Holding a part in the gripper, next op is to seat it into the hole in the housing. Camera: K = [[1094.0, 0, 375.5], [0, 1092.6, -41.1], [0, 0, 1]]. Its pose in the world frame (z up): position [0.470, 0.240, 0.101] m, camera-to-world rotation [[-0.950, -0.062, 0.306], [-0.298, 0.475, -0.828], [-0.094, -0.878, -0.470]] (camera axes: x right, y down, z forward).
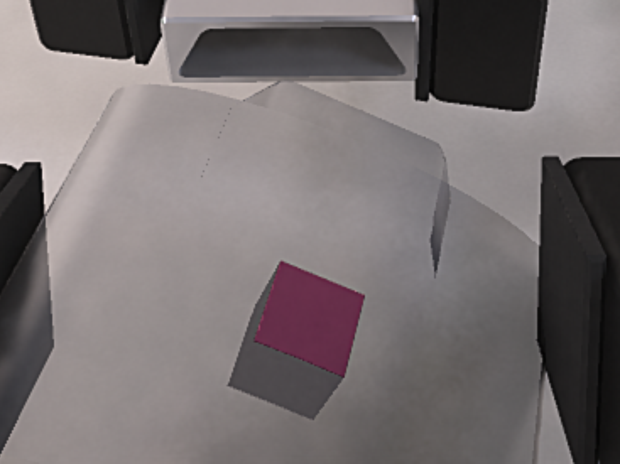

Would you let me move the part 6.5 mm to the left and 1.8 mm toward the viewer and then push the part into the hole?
Not yet. Tilt the part's back end 13 degrees to the right, pivoting on its tip. Turn it 21 degrees anticlockwise, as seen from its back end. Then make that move, and guide it straight in.
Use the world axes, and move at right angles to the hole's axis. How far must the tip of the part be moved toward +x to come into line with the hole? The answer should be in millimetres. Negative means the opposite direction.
5.8
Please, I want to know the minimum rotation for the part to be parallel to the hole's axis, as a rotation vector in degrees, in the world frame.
[-2, 2, 12]
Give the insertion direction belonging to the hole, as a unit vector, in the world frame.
[0.30, -0.94, 0.17]
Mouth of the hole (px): (291, 52)
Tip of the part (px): (352, 130)
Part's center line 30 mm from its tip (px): (268, 407)
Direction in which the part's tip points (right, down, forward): [0.20, -0.60, 0.77]
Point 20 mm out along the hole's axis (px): (281, 204)
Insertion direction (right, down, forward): [-0.02, -0.62, 0.79]
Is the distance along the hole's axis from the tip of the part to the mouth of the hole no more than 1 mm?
No
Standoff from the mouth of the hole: 9.2 mm
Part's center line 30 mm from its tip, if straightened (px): (353, 416)
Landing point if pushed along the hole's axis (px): (352, 66)
